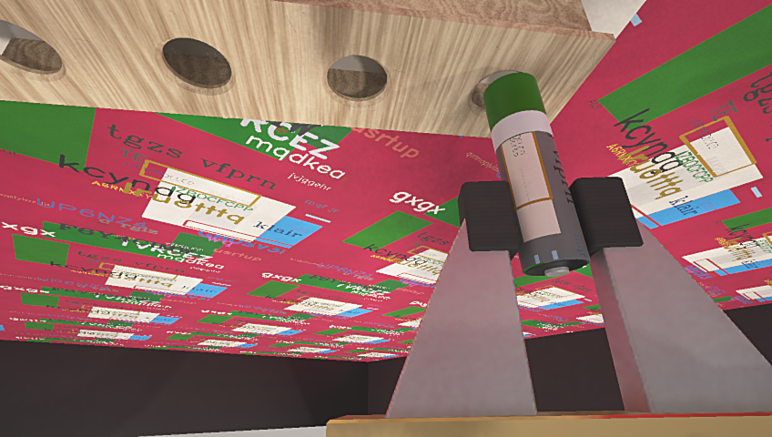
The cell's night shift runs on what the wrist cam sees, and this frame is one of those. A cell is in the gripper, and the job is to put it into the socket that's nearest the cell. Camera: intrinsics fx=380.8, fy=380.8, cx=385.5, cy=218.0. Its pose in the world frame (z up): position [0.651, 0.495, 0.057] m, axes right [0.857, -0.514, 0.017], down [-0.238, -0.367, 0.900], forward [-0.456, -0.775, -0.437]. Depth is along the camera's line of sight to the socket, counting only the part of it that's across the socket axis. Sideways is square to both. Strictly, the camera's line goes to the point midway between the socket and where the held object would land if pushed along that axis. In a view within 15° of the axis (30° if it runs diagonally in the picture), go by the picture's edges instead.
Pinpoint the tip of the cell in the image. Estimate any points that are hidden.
[509, 90]
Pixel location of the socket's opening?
[501, 96]
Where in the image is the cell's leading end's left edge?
[483, 99]
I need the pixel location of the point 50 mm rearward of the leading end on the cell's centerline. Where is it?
[555, 268]
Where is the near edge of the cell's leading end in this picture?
[506, 73]
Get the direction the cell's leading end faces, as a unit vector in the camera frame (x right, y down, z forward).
[-0.09, -0.92, 0.38]
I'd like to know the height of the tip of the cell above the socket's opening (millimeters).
3.3 mm
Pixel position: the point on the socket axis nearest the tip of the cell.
[503, 105]
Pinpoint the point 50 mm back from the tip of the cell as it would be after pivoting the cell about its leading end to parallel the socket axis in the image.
[545, 265]
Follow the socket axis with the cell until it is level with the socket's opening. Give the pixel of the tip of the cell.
[507, 81]
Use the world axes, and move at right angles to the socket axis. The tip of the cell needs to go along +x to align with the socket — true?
no
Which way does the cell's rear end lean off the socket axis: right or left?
right
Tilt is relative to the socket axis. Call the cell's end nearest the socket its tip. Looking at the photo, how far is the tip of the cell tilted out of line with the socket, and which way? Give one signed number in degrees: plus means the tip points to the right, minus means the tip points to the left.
-2°
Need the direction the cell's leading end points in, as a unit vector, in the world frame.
[-0.03, 0.09, -1.00]
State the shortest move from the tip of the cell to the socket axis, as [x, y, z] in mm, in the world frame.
[-3.0, -5.0, 0.0]
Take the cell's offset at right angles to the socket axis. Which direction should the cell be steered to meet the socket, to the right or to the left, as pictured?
It should be steered to the left.
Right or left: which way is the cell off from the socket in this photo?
It's off to the right.
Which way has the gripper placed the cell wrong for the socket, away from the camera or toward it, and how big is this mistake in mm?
Toward the camera, 5.4 mm.
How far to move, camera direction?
5.4 mm away from the camera.
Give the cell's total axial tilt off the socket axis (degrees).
5 degrees
